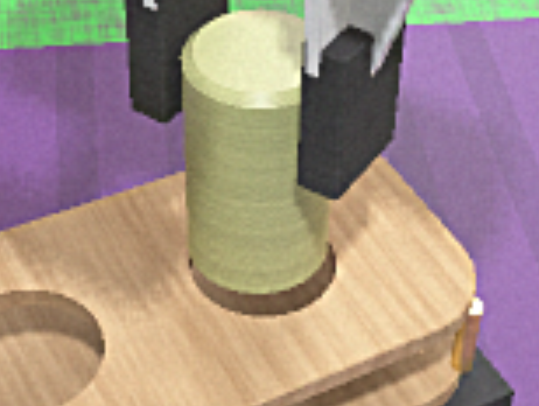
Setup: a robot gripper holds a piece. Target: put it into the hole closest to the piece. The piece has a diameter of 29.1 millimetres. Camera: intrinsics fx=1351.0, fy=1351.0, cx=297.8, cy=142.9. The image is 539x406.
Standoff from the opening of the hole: 7.8 mm
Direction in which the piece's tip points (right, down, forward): [-0.03, 0.75, 0.66]
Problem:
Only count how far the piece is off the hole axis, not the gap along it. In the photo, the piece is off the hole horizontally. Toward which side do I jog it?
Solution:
The right side
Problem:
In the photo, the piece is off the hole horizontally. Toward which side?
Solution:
The left side
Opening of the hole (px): [263, 261]
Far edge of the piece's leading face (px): [258, 206]
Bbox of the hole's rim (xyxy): [189, 210, 335, 316]
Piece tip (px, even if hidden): [257, 248]
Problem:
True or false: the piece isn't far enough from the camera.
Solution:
True
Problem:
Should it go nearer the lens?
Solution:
No
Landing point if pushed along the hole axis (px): [257, 274]
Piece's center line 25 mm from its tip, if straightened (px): [259, 158]
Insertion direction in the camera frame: [-0.03, 0.76, 0.65]
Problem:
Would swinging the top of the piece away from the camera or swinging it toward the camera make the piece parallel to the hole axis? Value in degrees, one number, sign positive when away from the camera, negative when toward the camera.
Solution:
0
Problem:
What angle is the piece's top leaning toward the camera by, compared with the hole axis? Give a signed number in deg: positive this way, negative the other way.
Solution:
0
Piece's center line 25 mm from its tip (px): [258, 159]
